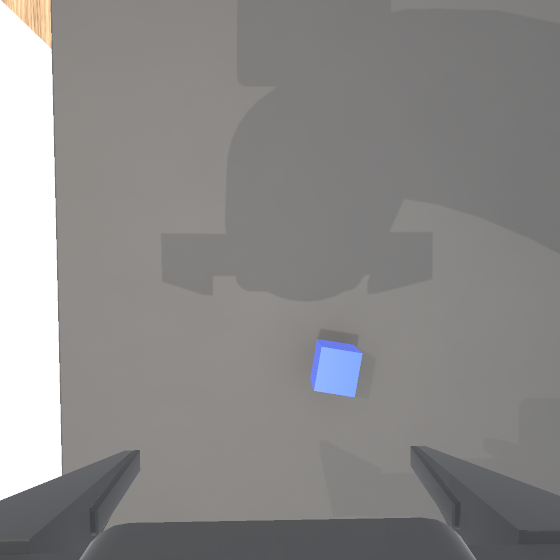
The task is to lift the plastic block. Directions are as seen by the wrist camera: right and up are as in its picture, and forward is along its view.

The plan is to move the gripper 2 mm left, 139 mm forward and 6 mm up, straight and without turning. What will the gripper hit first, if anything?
The plastic block

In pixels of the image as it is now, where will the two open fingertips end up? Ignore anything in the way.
(213, 353) and (336, 351)

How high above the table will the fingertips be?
-3 mm
